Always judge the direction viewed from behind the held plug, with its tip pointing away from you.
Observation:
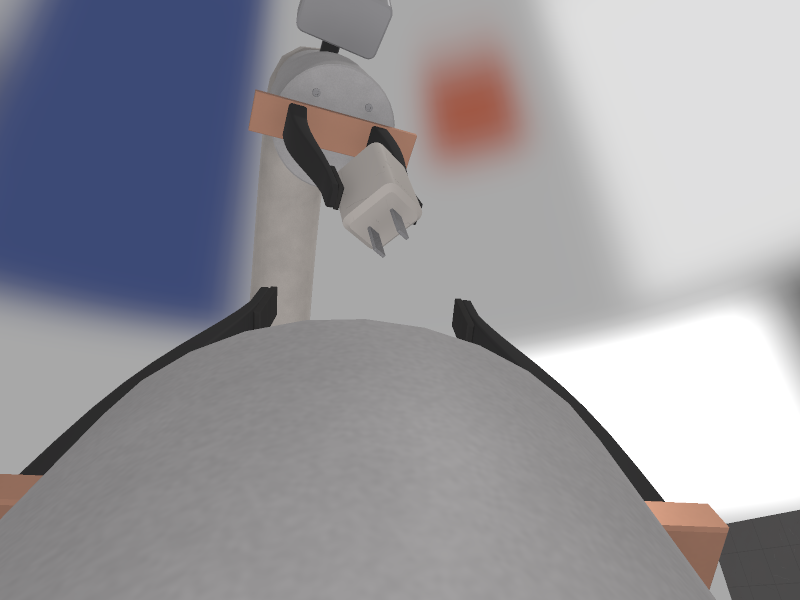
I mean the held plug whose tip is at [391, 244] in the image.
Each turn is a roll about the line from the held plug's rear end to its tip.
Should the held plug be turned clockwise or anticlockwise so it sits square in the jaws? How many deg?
clockwise, 30.8°

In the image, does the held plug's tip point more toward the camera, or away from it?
toward
